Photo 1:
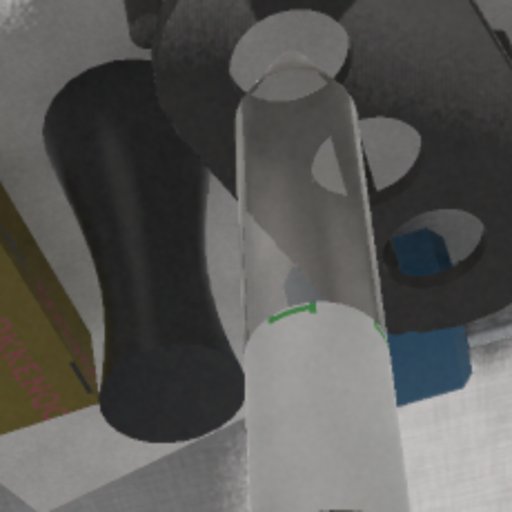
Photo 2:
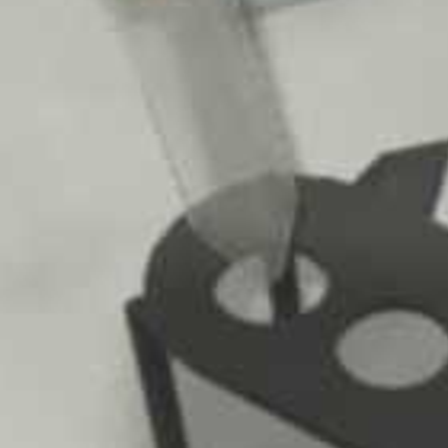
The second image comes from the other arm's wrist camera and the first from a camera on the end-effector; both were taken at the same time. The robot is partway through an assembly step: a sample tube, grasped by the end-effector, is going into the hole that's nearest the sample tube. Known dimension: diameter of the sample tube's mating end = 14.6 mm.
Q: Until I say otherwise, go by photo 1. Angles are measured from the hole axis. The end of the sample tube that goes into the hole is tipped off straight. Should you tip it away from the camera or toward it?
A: toward

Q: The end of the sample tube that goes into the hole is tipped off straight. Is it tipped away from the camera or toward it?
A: away

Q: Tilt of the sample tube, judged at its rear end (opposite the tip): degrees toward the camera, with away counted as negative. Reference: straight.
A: 7°

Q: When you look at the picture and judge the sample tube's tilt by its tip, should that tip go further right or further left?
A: The tip should go further left.
